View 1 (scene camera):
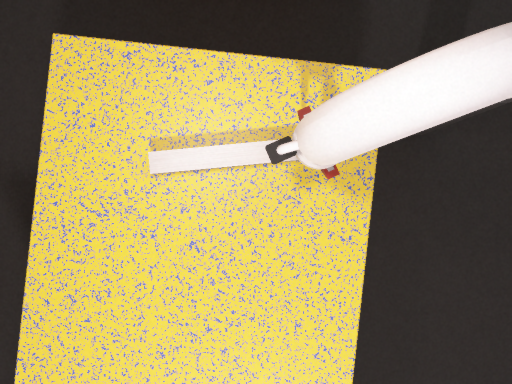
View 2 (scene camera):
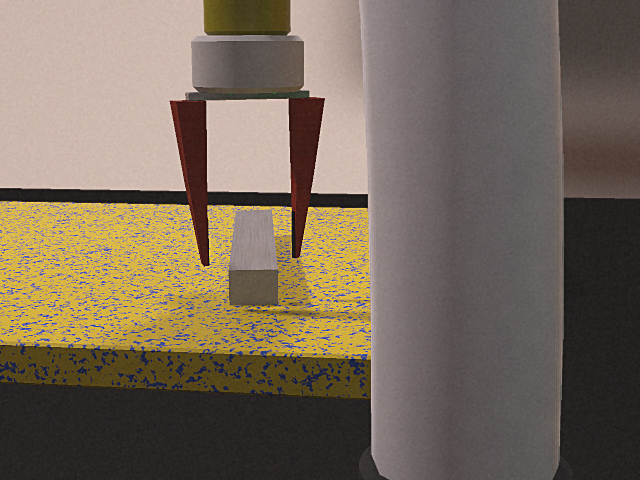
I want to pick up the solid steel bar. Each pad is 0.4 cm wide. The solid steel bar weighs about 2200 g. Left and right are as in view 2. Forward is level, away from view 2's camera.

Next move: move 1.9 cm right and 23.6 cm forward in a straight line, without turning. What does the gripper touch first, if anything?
Nothing
